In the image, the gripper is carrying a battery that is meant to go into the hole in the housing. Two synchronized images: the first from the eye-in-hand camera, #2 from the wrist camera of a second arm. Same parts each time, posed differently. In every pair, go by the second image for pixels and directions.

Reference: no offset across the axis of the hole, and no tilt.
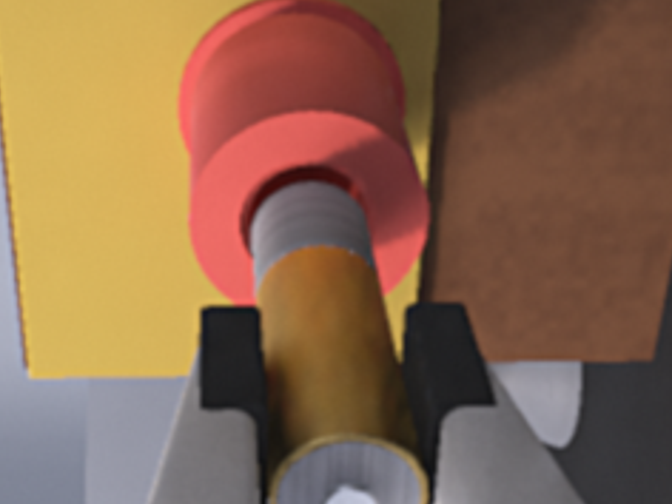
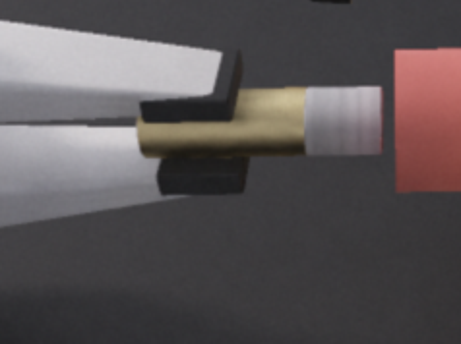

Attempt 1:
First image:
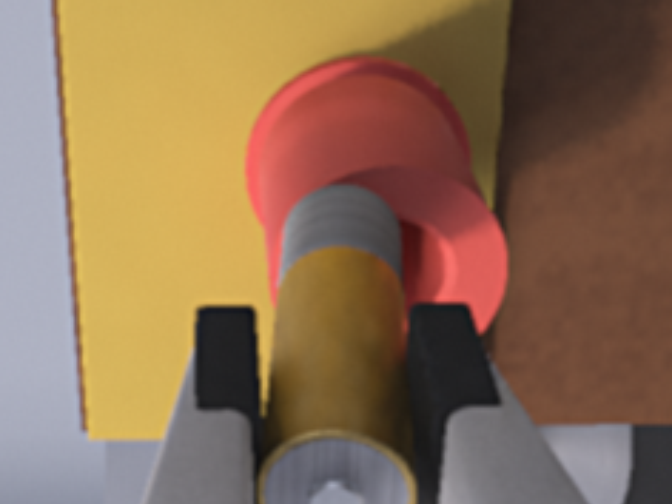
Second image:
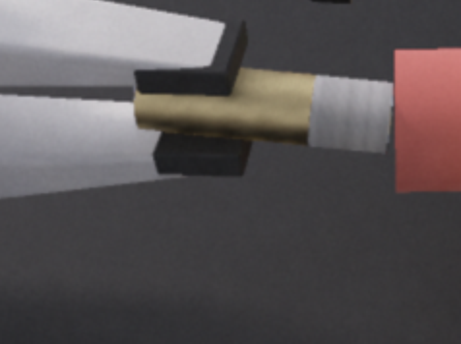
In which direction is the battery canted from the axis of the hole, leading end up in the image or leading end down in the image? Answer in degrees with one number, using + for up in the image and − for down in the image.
-6.5
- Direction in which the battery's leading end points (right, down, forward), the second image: [0.99, 0.10, 0.04]

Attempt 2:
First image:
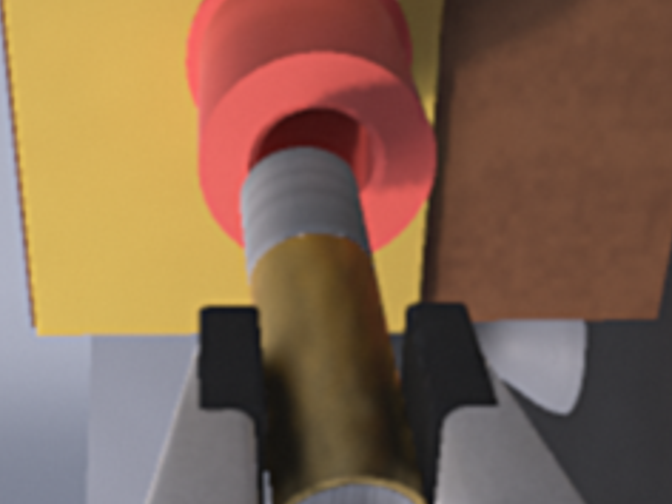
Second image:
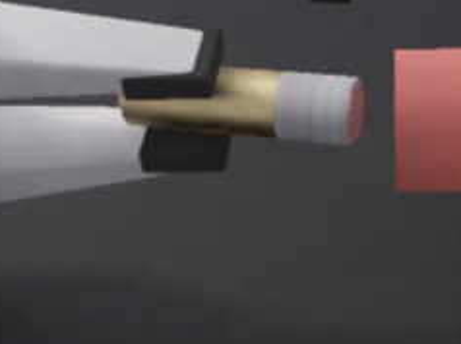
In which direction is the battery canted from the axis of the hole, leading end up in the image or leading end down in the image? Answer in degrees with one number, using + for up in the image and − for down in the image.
-5.6
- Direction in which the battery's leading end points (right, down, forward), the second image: [0.99, 0.07, -0.16]
